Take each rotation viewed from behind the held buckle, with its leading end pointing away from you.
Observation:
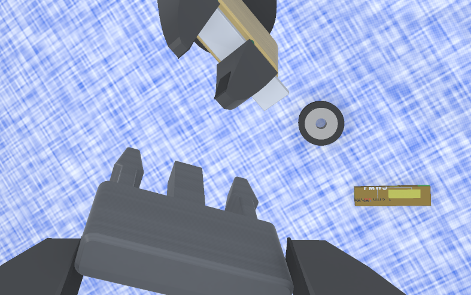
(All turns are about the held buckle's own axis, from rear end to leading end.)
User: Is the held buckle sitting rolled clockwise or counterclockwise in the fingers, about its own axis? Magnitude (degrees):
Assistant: Clockwise, 17°

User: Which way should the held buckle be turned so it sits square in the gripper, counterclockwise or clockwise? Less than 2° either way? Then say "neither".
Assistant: Counterclockwise
